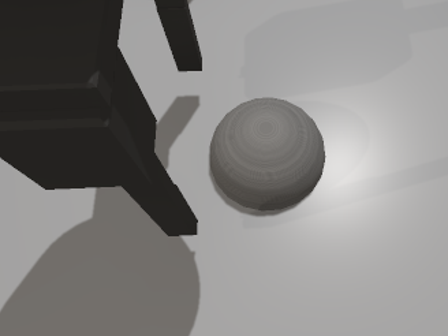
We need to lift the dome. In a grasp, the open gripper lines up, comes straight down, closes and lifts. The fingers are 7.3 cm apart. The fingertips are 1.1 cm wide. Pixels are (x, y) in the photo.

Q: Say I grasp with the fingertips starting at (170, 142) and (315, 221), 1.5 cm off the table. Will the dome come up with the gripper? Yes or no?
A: No
